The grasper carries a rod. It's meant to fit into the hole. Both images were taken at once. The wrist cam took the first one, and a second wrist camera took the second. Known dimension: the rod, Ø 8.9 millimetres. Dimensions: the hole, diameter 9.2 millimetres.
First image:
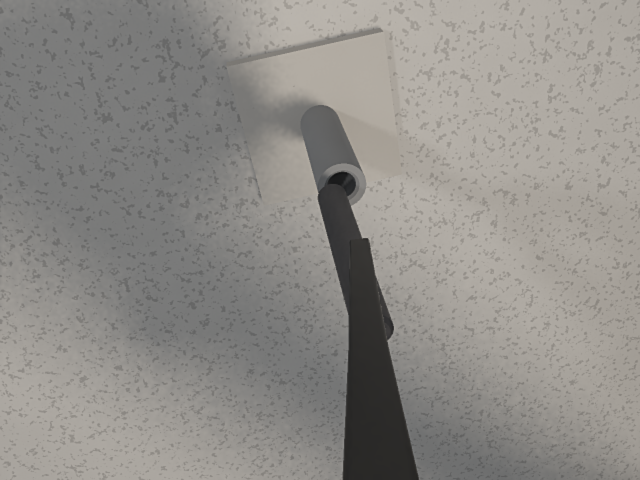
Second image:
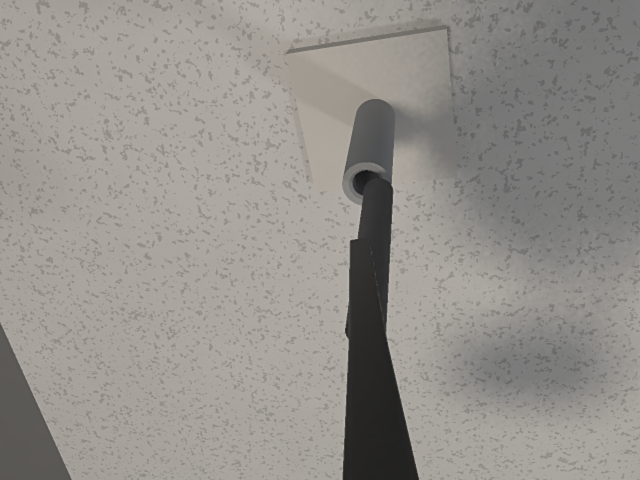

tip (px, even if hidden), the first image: [331, 195]
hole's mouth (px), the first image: [342, 186]
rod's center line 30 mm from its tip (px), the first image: [347, 247]
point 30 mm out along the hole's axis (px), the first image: [359, 235]
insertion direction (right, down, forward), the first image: [-0.12, -0.51, 0.85]
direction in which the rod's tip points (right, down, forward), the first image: [-0.12, -0.51, 0.85]
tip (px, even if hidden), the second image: [378, 189]
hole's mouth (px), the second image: [366, 184]
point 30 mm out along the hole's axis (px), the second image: [359, 236]
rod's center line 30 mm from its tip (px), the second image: [373, 243]
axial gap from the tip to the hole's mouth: 4.3 mm
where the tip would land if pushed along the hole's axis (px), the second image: [379, 183]
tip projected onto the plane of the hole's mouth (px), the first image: [329, 189]
